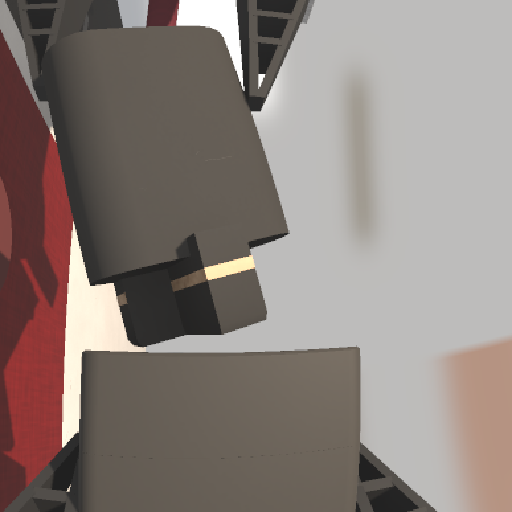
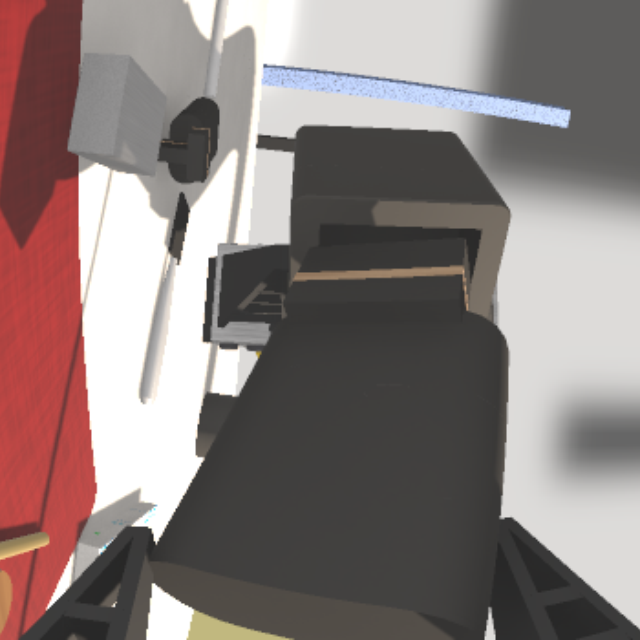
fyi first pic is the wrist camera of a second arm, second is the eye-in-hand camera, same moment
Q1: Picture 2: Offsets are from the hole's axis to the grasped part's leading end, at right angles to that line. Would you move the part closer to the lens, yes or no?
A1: No
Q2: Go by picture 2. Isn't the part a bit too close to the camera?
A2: Yes
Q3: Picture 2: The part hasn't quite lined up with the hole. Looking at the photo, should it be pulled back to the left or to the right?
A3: It should be pulled back to the left.
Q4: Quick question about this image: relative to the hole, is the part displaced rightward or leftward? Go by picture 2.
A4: It's displaced rightward.
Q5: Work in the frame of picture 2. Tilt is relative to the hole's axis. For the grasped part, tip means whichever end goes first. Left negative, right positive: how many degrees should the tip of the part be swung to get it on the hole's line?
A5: -17°
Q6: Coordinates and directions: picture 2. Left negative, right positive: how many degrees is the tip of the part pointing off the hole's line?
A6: 17°
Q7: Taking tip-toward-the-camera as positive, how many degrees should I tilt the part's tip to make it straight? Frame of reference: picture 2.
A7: -2 degrees
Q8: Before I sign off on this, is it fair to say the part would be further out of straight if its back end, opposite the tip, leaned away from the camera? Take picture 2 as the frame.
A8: Yes
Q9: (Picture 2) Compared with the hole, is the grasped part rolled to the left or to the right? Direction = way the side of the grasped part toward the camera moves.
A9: Left
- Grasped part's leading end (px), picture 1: (213, 328)
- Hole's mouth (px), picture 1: (213, 353)
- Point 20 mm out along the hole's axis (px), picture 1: (212, 245)
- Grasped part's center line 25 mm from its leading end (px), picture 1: (178, 201)
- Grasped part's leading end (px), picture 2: (399, 301)
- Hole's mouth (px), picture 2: (393, 296)
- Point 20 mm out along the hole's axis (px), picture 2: (407, 366)
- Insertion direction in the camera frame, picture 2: [0.09, -0.44, 0.90]
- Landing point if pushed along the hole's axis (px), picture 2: (395, 287)
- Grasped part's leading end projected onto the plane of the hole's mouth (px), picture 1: (213, 352)
